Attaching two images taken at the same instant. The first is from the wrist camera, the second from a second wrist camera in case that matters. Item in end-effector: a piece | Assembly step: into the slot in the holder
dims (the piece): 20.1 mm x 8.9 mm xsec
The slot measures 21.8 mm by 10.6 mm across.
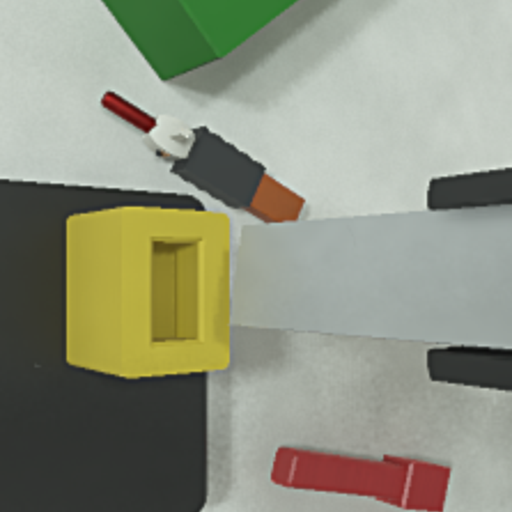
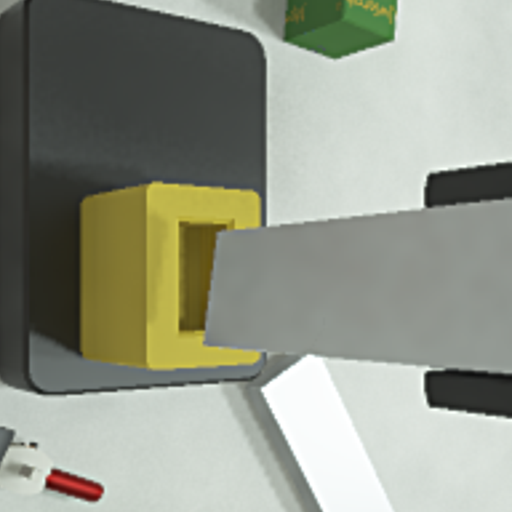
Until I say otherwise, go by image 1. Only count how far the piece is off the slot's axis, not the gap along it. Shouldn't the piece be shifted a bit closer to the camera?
Yes

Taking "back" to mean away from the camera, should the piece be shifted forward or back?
forward

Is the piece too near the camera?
No

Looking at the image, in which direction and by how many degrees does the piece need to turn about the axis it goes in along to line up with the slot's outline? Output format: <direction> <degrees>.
counterclockwise 8.2

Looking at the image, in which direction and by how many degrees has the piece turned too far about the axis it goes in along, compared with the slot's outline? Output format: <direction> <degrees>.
clockwise 8.2

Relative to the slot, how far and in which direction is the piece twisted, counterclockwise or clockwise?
It's twisted 8.2° clockwise.

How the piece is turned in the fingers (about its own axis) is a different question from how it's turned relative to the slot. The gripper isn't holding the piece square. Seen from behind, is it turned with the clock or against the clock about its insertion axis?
It's turned with the clock.

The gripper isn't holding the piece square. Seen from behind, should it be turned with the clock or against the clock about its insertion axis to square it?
It should be turned against the clock.

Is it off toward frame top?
Yes

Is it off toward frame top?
Yes

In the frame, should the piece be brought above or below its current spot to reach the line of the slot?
Below
